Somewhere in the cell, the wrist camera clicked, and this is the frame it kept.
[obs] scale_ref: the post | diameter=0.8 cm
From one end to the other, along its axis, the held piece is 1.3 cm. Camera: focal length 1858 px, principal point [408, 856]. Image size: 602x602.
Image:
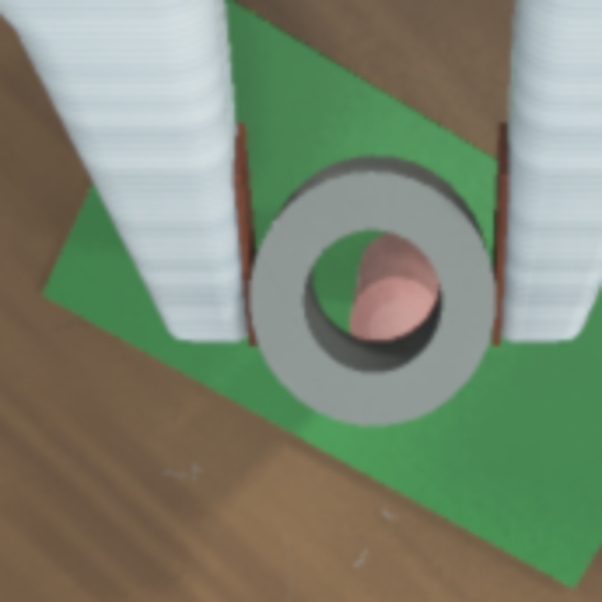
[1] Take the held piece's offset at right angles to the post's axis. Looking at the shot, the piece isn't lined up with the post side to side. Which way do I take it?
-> Right

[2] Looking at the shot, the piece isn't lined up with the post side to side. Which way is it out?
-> Left

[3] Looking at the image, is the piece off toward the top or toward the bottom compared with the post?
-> It's off toward the top of the image.

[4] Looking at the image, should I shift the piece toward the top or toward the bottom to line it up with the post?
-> Shift it toward the bottom of the image.

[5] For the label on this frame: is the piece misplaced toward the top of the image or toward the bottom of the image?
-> Top
